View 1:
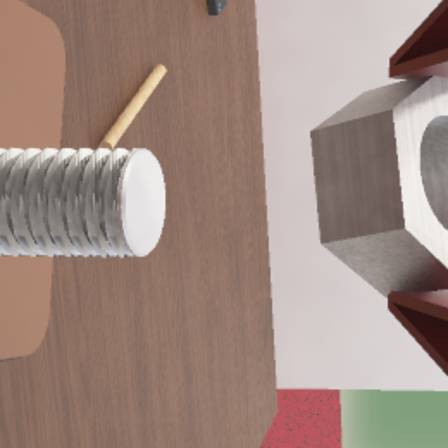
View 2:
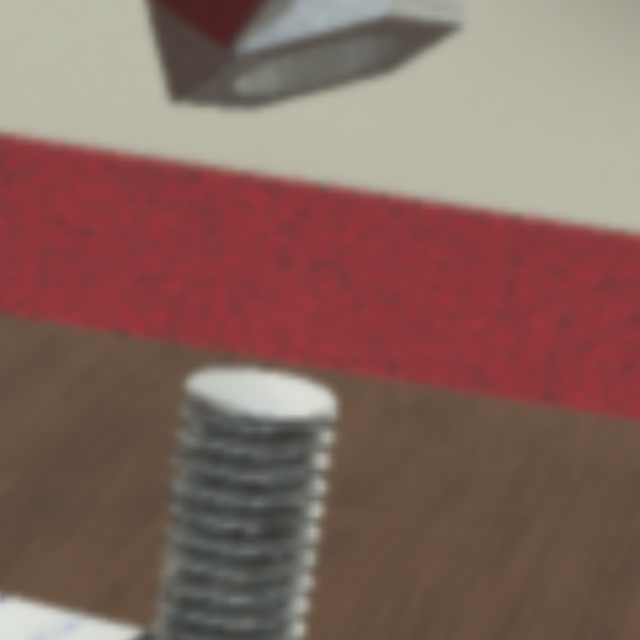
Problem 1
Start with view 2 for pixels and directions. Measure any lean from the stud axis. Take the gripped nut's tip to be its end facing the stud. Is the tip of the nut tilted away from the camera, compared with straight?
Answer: No
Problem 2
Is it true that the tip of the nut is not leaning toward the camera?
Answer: No
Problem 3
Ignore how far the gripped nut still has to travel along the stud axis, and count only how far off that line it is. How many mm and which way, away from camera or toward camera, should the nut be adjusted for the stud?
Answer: 1.1 mm toward the camera.
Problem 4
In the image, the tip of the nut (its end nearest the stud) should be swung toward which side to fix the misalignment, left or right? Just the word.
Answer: left
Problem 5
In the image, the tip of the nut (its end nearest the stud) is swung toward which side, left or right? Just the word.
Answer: right
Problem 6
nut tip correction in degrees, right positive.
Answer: -21.3
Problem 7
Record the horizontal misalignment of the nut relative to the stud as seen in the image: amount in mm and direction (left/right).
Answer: 1.2 mm right
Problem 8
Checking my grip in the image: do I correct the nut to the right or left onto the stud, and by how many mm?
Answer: Left, 1.2 mm
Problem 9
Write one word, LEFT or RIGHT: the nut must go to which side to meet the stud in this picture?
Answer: LEFT
